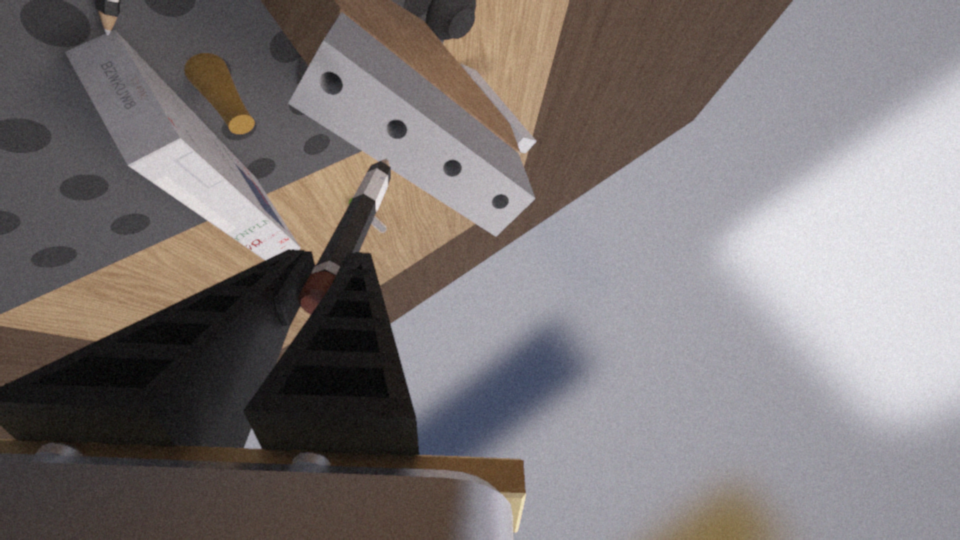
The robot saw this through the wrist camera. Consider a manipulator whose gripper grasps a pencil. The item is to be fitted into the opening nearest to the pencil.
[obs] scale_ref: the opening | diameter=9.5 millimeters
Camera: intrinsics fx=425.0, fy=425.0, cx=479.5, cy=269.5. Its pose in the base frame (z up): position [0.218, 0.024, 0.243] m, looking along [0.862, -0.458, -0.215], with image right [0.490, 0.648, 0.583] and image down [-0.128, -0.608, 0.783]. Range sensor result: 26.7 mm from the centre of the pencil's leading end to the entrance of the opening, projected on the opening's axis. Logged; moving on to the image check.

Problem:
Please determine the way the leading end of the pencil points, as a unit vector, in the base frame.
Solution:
[0.77, 0.02, -0.63]
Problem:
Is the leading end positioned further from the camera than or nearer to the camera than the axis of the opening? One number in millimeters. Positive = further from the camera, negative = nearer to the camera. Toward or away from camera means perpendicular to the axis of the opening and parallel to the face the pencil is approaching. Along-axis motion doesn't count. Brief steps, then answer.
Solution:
Leading end at (387, 159), opening at (396, 129)
Gap along the axis ≈ 26.7 mm
Pushed straight in, it lands at (390, 131)
Its miss has a component of 3.2 px further from the camera
Scale that way ≈ 2.08 px/mm
Offset = 3.2 / 2.08 = 1.5 mm
Answer: 1.5
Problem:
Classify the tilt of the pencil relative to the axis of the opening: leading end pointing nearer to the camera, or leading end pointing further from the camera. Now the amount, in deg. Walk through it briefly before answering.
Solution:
Leading end at (387, 159)
50 mm back along its center line: (356, 221)
If it were straight, that would be at (377, 231)
The difference has a component of 6.5 px nearer to the camera
At about 2.51 px/mm, that's 6.5 / 2.51 = 2.6 mm
Its back end leans asin(2.6 / 50) = 3° that way, so its leading end points further from the camera
Answer: Further, 3°
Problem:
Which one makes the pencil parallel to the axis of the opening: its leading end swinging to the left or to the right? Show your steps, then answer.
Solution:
Leading end at (387, 159)
50 mm back along its center line: (356, 221)
If it were straight, that would be at (377, 231)
The difference has a component of 22.1 px to the left
At about 3.23 px/mm, that's 22.1 / 3.23 = 6.8 mm
Its back end leans asin(6.8 / 50) = 8° that way, so its leading end points to the right
Answer: Left
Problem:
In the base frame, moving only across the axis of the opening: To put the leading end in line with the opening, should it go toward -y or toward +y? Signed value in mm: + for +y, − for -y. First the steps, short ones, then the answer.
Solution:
Move to the right ≈ 2.6 mm, along [0.66, 0.45, 0.60]
Move further from the camera ≈ -1.5 mm, along [0.33, -0.89, 0.30]
y: 2.6 × 0.45 + -1.5 × -0.89 = 2.5 mm
Answer: 2.5
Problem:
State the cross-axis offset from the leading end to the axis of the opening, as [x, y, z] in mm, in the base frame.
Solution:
[1.2, 2.6, 1.1]
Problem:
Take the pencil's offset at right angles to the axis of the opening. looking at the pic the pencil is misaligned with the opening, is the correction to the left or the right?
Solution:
to the right
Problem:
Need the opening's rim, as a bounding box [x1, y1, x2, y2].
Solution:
[386, 119, 407, 139]
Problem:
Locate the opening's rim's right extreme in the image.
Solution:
(407, 131)
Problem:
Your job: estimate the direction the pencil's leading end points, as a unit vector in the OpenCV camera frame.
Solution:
[0.02, -0.60, 0.80]
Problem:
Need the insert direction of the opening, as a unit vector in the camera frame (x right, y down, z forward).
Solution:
[-0.10, -0.67, 0.74]
